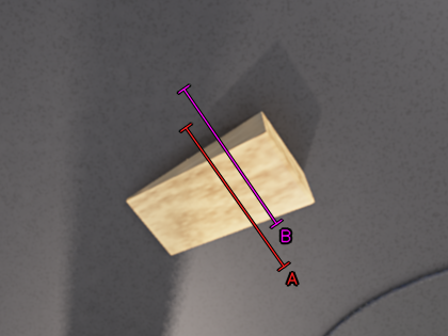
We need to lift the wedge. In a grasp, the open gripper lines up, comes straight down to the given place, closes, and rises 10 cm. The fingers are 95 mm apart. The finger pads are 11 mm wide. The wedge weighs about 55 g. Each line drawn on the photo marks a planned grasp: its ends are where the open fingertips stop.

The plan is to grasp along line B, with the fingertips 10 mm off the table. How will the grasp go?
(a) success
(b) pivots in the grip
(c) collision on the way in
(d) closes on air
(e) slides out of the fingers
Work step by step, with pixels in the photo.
Open fingertips: (183, 89) and (276, 223)
Way in: clear.
The fingers overlap it by 21 mm from their tips.
Width at the pads: 44 mm
Once gripped, the pads press on it head-on.
Weight: about 55 g
Center of mass: (233, 182), 7 mm horizontally from the middle of where it's gripped
The pads can hold that.
Answer: a
